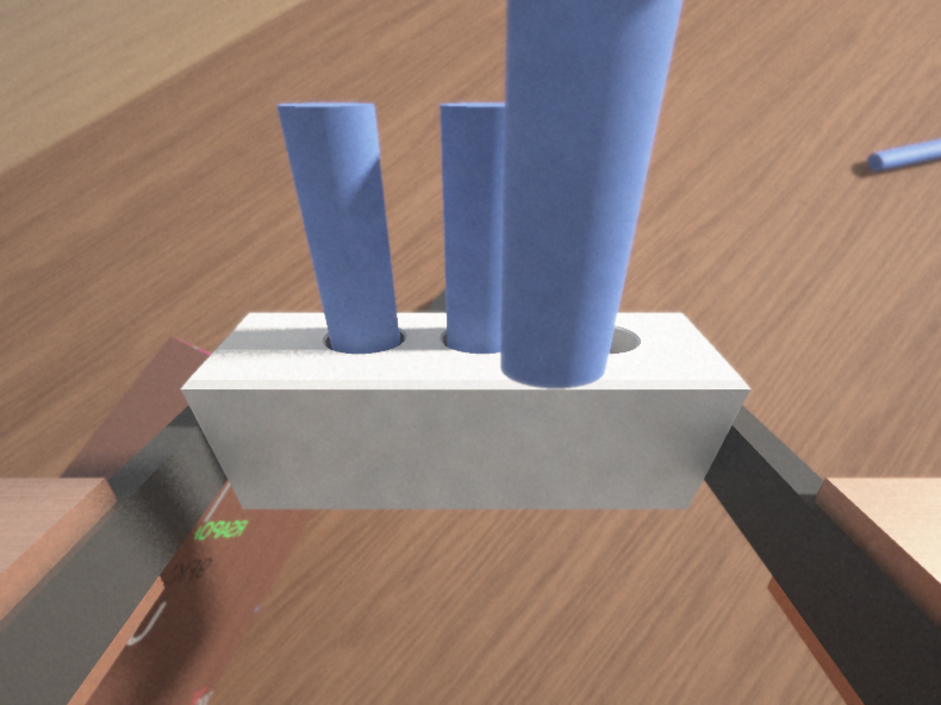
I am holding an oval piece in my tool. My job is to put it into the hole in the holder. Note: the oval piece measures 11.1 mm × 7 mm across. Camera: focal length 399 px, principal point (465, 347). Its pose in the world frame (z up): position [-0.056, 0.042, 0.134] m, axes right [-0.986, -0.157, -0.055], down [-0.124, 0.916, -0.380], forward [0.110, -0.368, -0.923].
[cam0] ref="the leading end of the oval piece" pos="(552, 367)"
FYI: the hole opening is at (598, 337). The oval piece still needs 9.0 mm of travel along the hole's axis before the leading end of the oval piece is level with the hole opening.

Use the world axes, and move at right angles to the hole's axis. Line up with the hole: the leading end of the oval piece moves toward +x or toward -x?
-x

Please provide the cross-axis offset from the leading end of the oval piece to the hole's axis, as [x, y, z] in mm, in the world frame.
[-8.6, -18.2, -11.6]

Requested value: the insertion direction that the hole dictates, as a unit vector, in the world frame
[-0.04, 0.55, -0.83]

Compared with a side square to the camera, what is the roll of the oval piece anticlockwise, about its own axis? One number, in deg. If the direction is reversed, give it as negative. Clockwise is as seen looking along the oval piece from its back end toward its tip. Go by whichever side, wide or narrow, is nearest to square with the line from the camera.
13

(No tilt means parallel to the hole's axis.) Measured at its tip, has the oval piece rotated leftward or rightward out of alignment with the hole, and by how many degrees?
Rightward, 2°

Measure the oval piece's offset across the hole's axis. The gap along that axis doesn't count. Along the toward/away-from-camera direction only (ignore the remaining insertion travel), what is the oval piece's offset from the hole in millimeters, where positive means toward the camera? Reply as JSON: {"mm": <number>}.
{"mm": 22.7}

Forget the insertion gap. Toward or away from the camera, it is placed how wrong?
Too much toward the camera

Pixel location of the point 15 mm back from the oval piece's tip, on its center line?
(567, 227)

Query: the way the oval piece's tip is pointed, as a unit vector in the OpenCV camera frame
[0.04, 0.82, 0.57]

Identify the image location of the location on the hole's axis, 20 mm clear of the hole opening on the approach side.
(626, 210)

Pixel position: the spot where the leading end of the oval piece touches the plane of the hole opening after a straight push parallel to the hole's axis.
(543, 427)

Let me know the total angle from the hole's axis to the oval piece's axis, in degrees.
2 deg
